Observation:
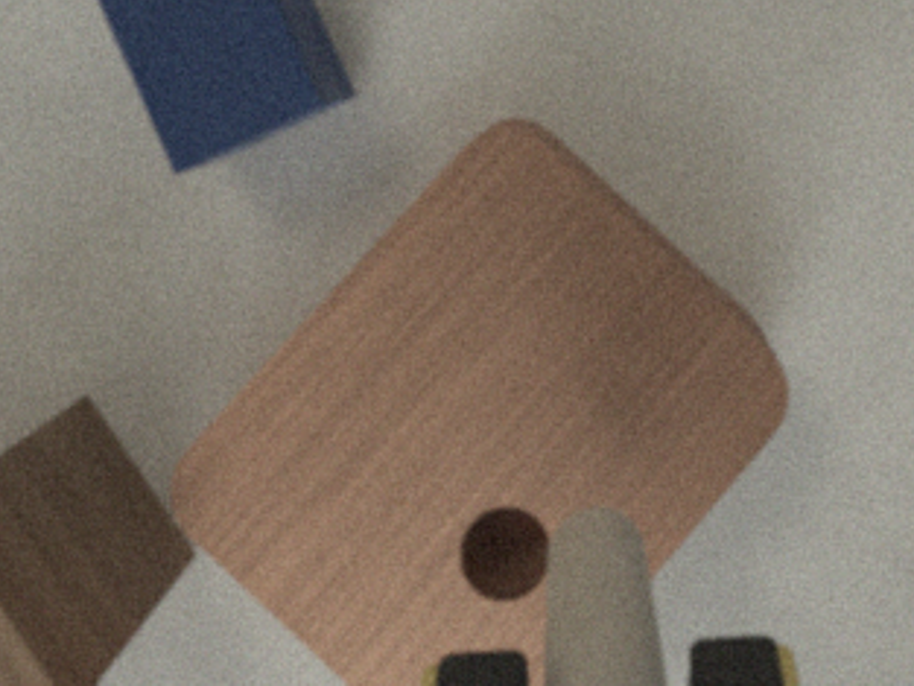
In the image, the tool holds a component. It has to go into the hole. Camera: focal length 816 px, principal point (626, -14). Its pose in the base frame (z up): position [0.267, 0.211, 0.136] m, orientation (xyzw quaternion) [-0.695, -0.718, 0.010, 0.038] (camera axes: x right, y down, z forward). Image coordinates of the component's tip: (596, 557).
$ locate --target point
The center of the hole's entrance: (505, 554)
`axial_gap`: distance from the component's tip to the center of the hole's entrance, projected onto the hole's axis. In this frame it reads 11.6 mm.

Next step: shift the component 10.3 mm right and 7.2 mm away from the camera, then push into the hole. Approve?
No. That move goes the wrong way. Tilt the component's back end 2 degrees left, pivoting on its leading end. Move the component 10.3 mm left and 7.2 mm away from the camera. Then guide it straight in.

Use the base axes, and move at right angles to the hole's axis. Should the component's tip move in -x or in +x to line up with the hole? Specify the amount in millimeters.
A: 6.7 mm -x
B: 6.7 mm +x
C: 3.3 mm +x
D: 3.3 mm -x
B

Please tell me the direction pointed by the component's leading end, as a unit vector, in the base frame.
[0.01, -0.04, -1.00]

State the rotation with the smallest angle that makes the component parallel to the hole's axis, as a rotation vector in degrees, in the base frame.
[2, 0, 0]

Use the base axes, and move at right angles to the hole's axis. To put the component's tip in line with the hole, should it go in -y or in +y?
-y
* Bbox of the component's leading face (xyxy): [547, 506, 645, 609]
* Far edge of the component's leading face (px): (592, 609)
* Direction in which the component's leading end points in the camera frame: [-0.08, 0.07, 0.99]
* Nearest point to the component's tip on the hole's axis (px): (493, 622)
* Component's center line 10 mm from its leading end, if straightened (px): (597, 624)
